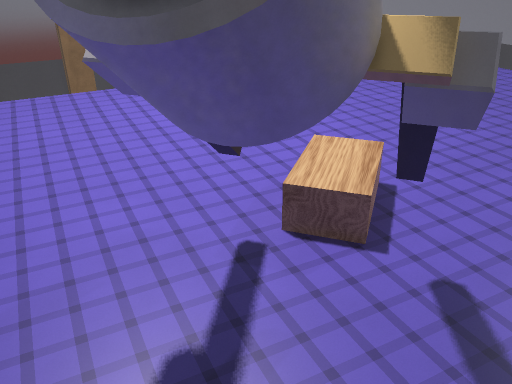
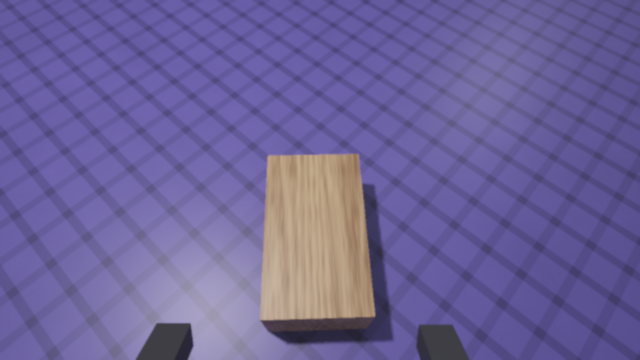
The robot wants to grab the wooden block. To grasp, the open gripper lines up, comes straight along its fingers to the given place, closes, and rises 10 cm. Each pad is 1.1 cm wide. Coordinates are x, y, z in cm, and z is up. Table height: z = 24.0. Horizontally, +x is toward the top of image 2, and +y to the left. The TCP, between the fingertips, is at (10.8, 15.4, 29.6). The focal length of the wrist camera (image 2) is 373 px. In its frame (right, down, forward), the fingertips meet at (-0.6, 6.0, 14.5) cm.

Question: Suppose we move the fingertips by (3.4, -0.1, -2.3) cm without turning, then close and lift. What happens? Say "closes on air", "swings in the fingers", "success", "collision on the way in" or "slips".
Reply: success

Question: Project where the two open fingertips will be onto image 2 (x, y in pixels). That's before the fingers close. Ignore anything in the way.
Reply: (220, 266) and (399, 267)

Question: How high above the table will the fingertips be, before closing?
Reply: 3.3 cm
